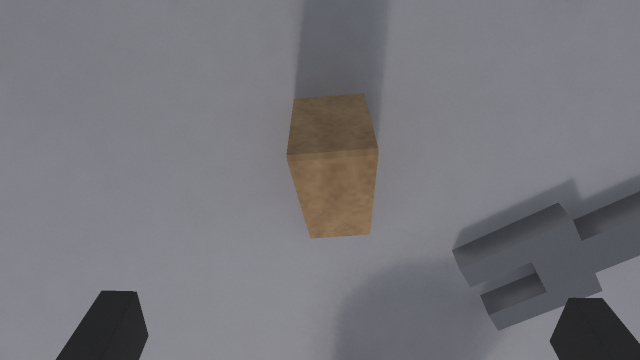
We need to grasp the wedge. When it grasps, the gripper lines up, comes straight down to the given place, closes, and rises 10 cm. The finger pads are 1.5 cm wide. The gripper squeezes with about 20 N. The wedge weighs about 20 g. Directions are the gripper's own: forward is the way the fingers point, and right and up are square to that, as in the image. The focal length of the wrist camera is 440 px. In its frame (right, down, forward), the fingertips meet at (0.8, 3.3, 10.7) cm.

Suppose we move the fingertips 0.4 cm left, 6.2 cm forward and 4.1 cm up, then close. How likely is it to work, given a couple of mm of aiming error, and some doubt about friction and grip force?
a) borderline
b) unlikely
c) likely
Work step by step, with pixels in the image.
Open fingertips: (174, 68) and (495, 75)
Their height above the table: 0.9 cm
Way in: clear.
Between the pads: nothing. They close 0.2 cm to the side of it.
Answer: b

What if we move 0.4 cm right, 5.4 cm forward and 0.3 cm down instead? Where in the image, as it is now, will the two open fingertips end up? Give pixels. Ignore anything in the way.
(209, 199) and (496, 204)

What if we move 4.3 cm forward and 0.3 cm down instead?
(189, 218) and (496, 224)
